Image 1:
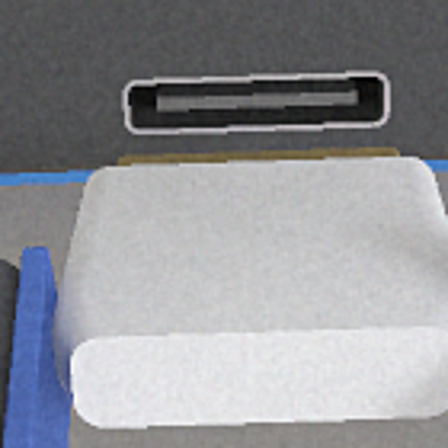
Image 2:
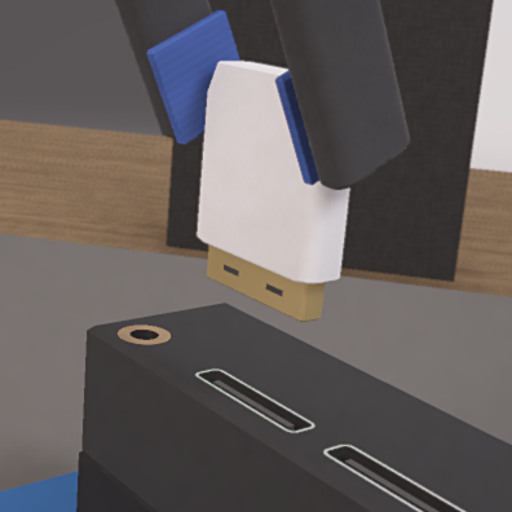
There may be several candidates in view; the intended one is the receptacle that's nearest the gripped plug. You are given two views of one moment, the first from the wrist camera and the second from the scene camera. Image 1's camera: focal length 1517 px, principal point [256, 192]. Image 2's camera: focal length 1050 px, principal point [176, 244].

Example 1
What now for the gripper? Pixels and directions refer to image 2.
It's lined up and straight, so guide it straight in.
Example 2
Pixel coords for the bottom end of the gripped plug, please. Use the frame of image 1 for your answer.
[258, 173]
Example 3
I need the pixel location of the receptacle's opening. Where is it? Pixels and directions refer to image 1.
[256, 103]
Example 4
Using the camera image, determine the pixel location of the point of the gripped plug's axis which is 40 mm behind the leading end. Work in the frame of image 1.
[264, 354]
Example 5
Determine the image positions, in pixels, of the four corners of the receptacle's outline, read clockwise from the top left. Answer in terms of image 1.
[127, 84], [384, 76], [384, 121], [130, 130]
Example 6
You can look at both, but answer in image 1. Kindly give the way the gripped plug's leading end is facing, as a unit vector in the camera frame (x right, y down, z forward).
[-0.01, -0.39, 0.92]
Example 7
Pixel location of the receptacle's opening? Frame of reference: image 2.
[252, 398]
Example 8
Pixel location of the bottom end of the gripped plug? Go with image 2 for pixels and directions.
[260, 296]
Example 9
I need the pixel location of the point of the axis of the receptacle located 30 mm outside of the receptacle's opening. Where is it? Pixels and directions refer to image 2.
[265, 257]
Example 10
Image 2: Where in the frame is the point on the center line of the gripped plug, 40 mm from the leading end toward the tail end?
[279, 93]
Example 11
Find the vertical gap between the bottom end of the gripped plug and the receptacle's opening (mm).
22 mm
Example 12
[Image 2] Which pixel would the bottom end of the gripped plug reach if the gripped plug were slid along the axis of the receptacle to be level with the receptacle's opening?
[251, 399]
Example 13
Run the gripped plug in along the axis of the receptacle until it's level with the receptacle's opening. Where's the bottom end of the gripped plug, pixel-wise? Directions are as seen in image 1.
[256, 104]
